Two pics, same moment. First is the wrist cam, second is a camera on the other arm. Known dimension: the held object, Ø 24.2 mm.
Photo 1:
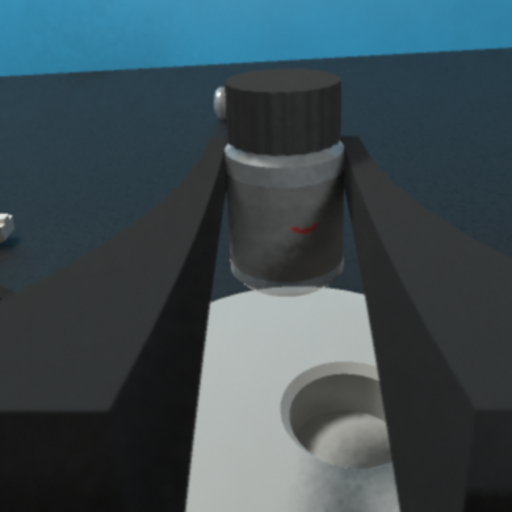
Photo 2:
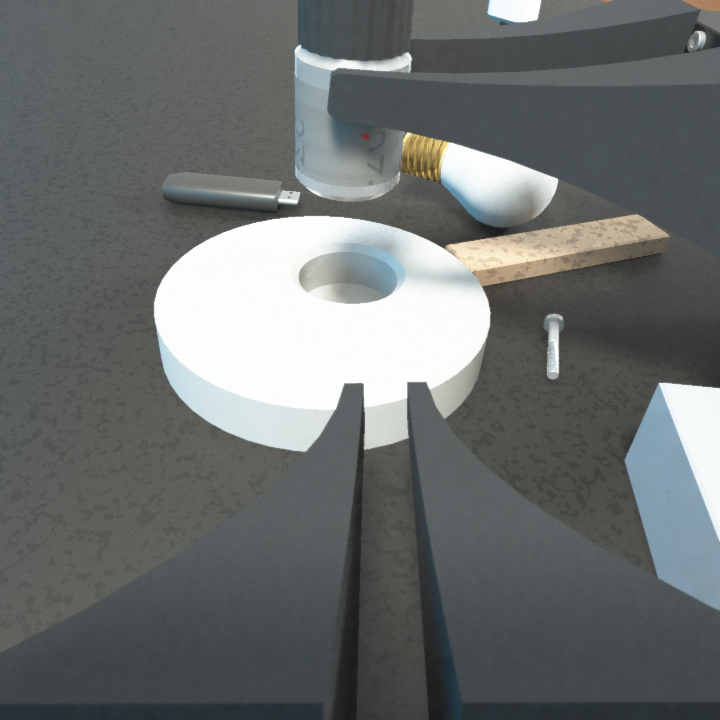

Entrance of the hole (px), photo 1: (351, 408)
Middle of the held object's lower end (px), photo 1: (287, 270)
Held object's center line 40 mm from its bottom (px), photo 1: (282, 90)
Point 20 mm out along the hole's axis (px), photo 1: (352, 331)
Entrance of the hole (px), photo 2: (348, 271)
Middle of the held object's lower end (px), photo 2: (347, 181)
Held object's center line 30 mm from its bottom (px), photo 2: (353, 44)
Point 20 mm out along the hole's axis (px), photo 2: (351, 205)
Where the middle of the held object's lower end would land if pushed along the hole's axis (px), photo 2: (341, 299)
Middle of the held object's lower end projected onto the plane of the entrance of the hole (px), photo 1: (289, 399)

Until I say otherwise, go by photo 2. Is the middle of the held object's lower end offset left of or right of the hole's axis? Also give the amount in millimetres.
Left, 1.4 mm

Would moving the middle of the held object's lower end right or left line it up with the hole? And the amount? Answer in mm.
Right, 1.4 mm

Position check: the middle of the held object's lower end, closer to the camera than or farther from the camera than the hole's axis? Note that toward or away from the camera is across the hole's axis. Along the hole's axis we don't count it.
Closer
